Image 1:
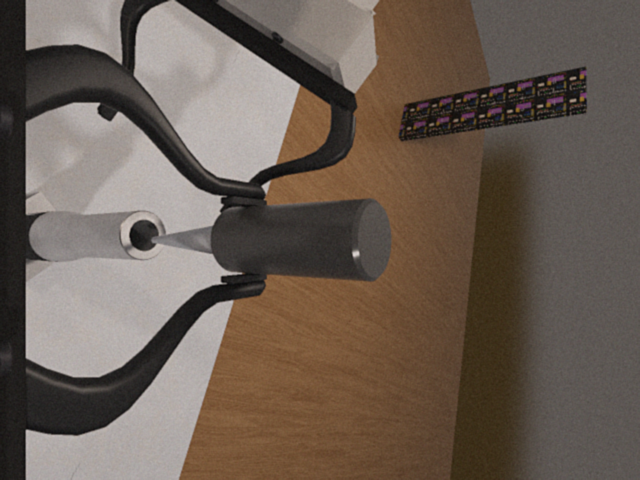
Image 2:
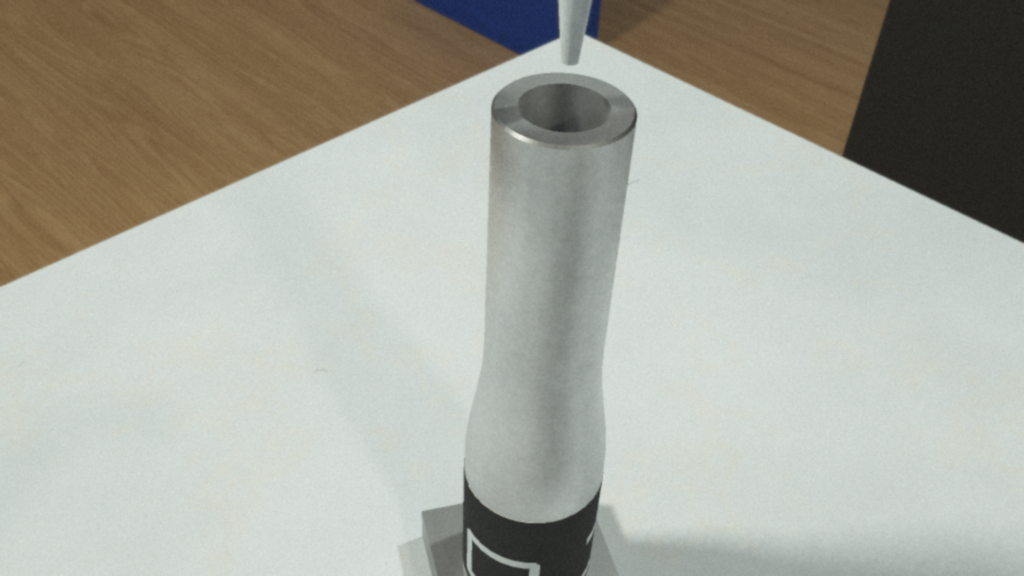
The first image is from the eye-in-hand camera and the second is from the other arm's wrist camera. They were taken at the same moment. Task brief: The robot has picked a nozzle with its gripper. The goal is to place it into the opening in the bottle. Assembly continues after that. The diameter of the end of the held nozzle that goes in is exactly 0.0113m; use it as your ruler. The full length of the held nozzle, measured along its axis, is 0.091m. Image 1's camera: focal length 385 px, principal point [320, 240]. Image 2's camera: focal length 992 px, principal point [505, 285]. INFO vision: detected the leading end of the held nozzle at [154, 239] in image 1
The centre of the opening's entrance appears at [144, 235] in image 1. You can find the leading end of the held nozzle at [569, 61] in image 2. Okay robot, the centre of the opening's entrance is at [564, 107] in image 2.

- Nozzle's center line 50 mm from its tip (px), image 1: [251, 239]
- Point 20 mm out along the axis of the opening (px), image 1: [177, 235]
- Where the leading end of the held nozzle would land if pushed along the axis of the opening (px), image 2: [566, 100]
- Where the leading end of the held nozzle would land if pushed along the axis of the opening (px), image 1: [145, 239]
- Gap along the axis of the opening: 5.6 mm
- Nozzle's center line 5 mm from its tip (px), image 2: [573, 24]
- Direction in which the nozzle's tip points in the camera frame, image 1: [-0.83, 0.00, 0.56]

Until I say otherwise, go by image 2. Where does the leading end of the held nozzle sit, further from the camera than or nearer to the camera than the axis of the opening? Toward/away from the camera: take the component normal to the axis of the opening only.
Further
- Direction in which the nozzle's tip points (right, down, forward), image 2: [-0.04, 0.76, 0.65]
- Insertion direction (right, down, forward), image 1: [-0.83, 0.00, 0.56]
